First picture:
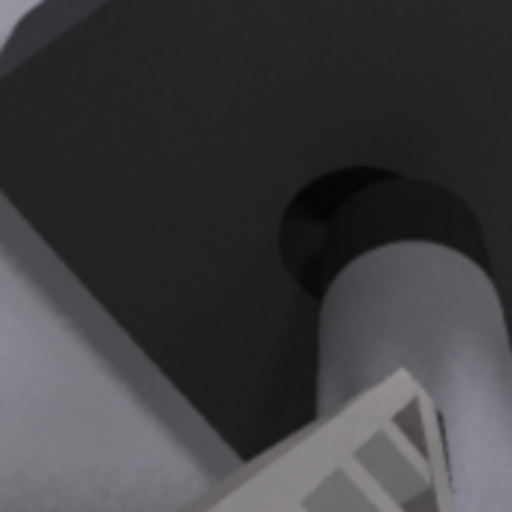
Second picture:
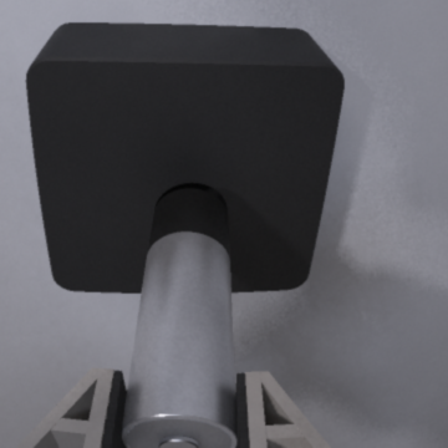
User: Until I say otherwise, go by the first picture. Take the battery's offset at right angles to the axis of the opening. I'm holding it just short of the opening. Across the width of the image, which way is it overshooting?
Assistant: To the right.
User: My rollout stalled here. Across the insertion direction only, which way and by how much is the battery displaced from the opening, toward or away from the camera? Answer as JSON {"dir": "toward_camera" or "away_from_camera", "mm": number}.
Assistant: {"dir": "toward_camera", "mm": 3.4}
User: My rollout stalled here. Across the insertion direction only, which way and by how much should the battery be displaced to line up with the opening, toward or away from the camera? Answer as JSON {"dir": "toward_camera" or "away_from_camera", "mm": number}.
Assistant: {"dir": "away_from_camera", "mm": 3.4}
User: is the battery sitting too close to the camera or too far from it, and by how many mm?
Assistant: too close to the camera, 3.4 mm
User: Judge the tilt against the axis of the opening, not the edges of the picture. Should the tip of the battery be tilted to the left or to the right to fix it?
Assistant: The tip should be tilted to the left.
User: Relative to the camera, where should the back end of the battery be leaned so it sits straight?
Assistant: Away from the camera
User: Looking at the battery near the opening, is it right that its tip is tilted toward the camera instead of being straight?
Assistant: No
